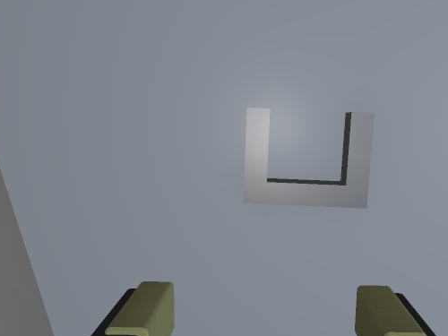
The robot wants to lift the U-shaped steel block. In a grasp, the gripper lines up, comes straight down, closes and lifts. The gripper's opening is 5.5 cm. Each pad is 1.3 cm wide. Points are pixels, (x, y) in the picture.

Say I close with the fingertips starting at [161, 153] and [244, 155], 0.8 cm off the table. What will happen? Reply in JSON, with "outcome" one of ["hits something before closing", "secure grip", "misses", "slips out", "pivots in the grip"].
{"outcome": "hits something before closing"}
